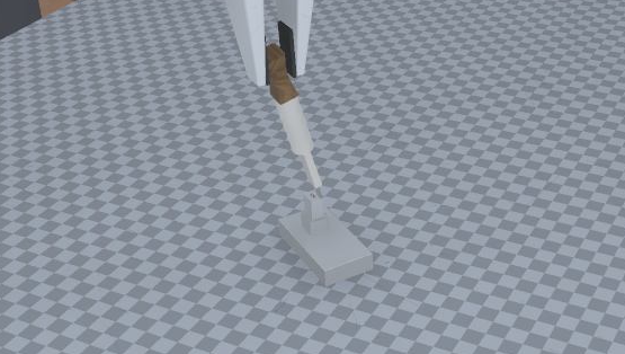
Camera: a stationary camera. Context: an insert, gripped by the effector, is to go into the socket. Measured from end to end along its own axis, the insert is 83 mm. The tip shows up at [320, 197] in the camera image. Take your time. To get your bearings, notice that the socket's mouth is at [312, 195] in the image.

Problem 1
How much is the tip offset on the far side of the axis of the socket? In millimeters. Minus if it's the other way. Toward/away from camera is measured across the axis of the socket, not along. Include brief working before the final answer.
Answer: Tip at [320, 197], socket at [312, 195]
Gap along the axis ≈ 19.3 mm
Pushed straight in, it lands at [323, 233]
Its miss has a component of 38.6 px towards the camera
Scale that way ≈ 1.17 px/mm
Offset = 38.6 / 1.17 = 33.0 mm
Answer: -33.0
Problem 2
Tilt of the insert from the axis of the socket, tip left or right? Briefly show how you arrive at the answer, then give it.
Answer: Tip at [320, 197]
50 mm back along its center line: [291, 114]
If it were straight, that would be at [312, 97]
The difference has a component of 22.0 px left
At about 2.39 px/mm, that's 22.0 / 2.39 = 9.2 mm
Its back end leans asin(9.2 / 50) = 11° that way, so its tip points right
Answer: Right
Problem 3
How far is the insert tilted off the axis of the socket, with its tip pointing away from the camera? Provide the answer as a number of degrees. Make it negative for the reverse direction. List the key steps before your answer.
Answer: If it were straight, the insert would be seen about 58° from end-on
It's seen about 47° from end-on
Its back end leans 58 - 47 = 11° towards the camera, so its tip points away from the camera
Answer: 11
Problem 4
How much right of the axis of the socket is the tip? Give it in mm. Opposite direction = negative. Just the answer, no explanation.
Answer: 3.4
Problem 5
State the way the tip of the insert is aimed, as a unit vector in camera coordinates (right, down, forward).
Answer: [0.19, 0.74, 0.65]
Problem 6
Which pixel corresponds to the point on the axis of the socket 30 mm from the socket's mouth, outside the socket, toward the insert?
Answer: [308, 141]
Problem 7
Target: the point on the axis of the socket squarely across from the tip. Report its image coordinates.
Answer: [309, 160]
